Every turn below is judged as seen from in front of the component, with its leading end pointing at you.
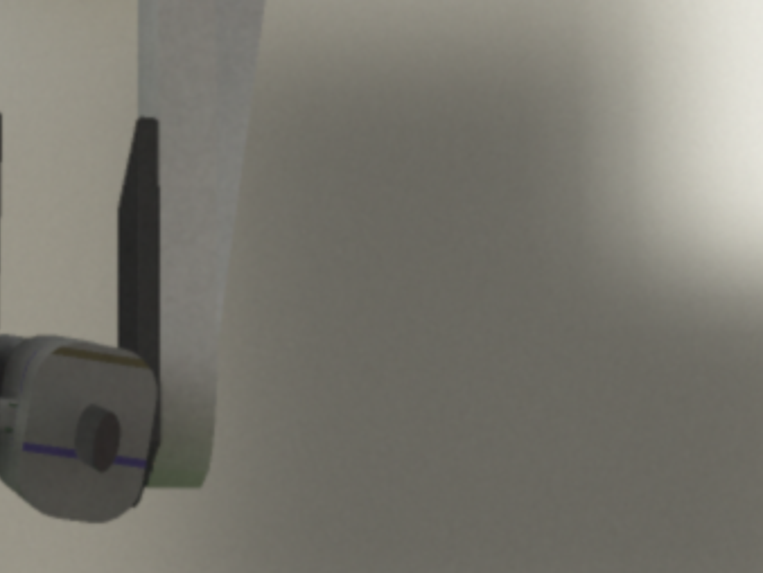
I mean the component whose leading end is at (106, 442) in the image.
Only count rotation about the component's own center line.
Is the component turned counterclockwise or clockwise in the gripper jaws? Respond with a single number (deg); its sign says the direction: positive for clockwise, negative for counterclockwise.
8
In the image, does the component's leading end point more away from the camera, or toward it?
Toward
